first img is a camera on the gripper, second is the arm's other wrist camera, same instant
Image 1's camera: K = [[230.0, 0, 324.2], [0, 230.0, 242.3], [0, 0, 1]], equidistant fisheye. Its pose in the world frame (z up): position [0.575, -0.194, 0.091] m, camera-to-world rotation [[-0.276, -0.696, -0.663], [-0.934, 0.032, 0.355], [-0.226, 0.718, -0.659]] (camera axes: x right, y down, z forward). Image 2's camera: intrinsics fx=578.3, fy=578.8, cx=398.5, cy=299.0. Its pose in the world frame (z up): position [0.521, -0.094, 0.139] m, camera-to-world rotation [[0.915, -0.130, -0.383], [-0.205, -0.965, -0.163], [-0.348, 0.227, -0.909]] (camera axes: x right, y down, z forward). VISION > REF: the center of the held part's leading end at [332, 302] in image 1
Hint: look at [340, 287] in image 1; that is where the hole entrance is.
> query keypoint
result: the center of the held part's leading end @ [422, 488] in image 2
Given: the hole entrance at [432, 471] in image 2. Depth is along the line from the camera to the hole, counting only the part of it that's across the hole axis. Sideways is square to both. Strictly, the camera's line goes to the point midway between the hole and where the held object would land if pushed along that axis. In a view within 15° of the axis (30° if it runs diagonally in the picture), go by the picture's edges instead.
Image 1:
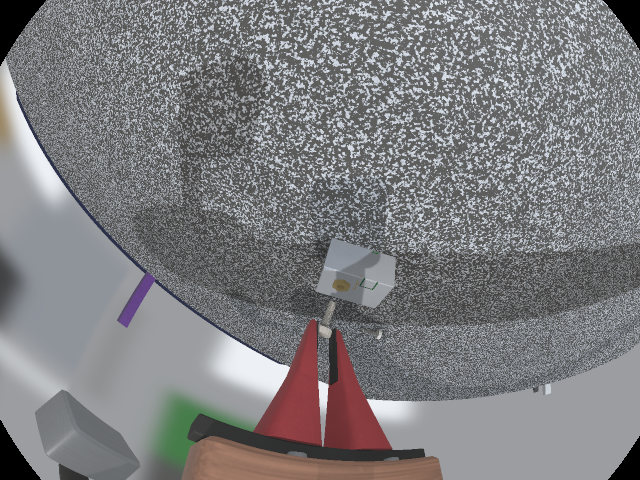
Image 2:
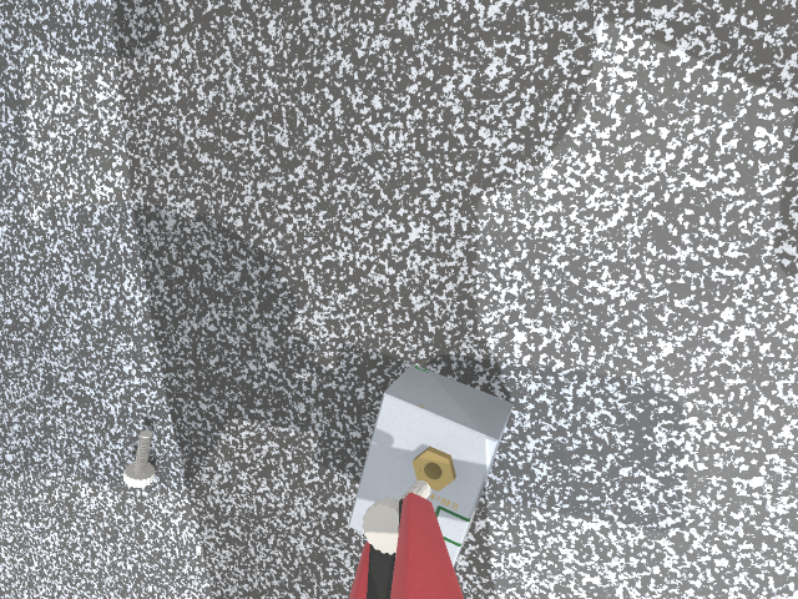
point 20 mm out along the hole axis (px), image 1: [333, 319]
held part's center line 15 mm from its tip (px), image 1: [323, 328]
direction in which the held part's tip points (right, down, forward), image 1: [0.33, -0.75, 0.58]
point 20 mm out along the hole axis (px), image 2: [403, 520]
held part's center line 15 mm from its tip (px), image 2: [392, 520]
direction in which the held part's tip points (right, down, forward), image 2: [0.41, -0.11, 0.91]
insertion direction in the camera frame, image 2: [0.35, -0.23, 0.91]
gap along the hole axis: 11 mm
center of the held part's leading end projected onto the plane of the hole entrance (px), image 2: [437, 463]
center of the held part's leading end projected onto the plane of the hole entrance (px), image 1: [336, 285]
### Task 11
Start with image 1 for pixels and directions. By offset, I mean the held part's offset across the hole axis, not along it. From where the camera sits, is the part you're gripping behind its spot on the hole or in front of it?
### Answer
In front
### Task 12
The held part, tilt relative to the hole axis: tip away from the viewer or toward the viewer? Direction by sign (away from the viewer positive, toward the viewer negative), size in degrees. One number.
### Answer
-5
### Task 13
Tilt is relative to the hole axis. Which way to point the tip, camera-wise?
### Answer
Away from the camera.
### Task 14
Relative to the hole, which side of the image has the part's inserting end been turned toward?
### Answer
Right
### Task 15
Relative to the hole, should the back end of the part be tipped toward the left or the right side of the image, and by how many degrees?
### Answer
Toward the right side, 6 degrees
